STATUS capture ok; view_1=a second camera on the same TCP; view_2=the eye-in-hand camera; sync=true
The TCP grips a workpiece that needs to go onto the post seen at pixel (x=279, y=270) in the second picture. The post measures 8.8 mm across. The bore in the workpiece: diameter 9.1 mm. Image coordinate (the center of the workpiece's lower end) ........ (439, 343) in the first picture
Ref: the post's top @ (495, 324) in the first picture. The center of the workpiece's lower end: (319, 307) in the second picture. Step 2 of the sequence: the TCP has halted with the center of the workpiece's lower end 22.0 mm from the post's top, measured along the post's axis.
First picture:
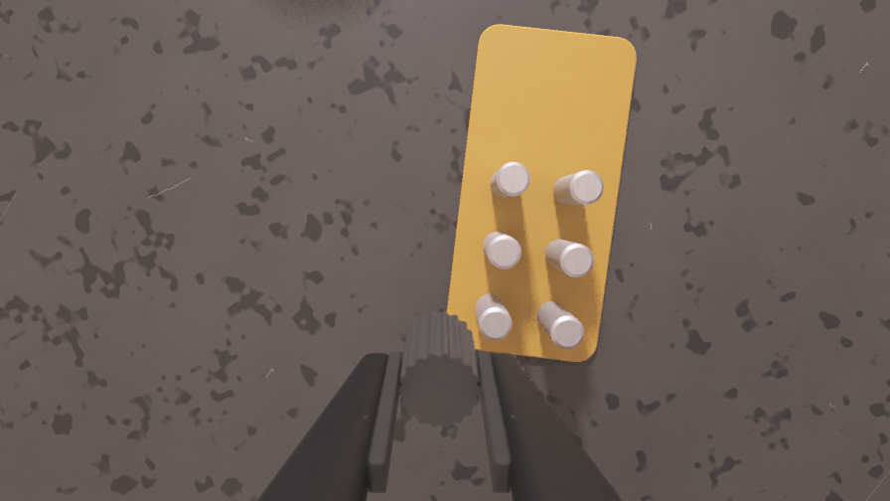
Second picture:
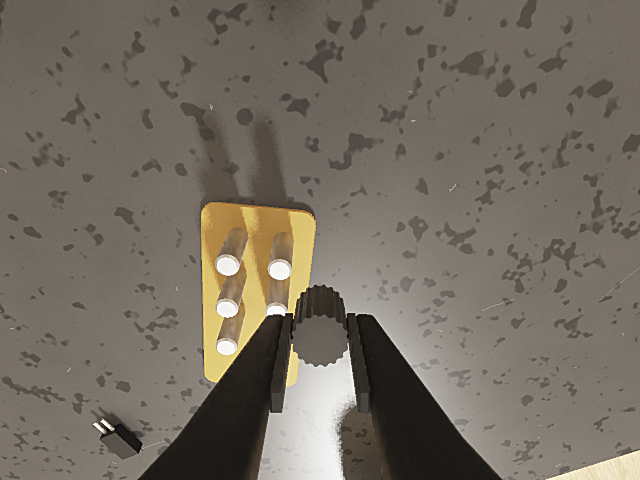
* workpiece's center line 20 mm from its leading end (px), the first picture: (439, 389)
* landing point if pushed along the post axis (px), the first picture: (441, 322)
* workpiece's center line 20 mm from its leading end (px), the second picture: (319, 339)
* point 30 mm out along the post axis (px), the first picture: (506, 355)
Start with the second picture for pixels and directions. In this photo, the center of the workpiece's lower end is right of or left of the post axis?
right
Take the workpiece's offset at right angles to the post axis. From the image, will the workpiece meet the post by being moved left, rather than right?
Yes
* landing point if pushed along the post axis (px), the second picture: (318, 271)
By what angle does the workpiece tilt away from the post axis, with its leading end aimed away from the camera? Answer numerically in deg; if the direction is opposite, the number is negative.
+11
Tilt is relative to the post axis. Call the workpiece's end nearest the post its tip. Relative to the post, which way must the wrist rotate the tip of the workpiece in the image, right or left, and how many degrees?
Left, 2 degrees
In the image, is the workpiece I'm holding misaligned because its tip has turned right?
Yes
